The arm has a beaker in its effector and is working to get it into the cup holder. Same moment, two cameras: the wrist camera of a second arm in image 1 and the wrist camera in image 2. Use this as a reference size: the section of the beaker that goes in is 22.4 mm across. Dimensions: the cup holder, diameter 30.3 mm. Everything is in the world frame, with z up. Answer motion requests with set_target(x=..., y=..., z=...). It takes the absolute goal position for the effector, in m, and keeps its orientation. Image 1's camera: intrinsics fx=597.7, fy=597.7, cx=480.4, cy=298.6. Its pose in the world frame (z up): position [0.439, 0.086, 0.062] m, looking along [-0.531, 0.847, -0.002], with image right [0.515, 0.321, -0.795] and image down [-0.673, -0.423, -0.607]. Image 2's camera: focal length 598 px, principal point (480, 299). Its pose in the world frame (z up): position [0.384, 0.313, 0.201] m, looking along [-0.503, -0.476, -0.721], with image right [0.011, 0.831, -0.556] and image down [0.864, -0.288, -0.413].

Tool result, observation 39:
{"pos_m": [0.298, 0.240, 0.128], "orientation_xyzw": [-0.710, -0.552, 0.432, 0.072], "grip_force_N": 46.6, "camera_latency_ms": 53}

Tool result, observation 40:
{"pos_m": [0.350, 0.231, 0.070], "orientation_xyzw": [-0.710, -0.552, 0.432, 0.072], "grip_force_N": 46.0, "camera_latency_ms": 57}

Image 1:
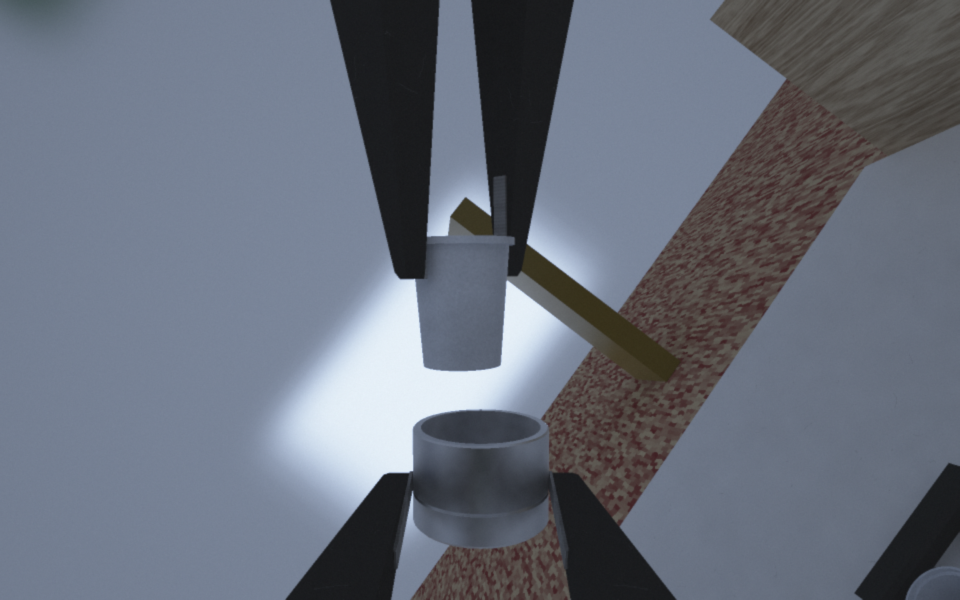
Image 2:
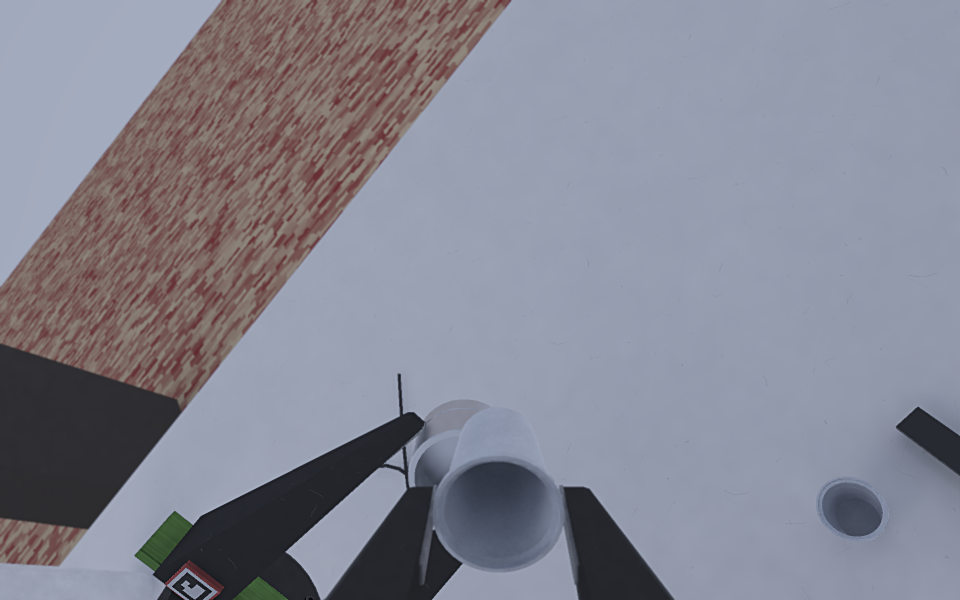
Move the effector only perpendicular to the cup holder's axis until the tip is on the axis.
set_target(x=0.363, y=0.214, z=0.065)
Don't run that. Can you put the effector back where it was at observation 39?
set_target(x=0.298, y=0.240, z=0.128)
